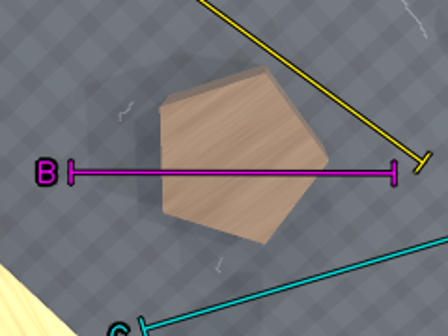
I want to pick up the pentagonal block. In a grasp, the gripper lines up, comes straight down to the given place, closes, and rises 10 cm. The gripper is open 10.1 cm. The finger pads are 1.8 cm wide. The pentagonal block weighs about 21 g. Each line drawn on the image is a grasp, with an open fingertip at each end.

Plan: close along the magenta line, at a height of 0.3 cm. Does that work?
Yes.
